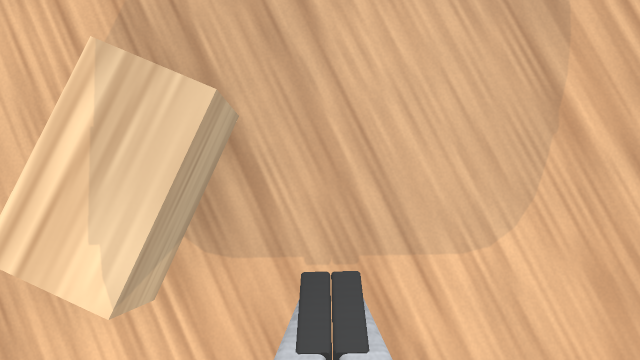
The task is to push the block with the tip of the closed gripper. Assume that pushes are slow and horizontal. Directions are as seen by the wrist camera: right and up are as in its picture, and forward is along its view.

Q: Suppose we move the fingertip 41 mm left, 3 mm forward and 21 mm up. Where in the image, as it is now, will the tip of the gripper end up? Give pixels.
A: (159, 191)

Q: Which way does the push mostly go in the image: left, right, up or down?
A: left

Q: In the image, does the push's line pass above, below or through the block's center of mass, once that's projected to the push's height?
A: Through it

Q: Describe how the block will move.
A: It slides along with almost no turn.

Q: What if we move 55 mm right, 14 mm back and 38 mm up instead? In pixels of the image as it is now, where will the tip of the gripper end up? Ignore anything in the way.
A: (606, 110)
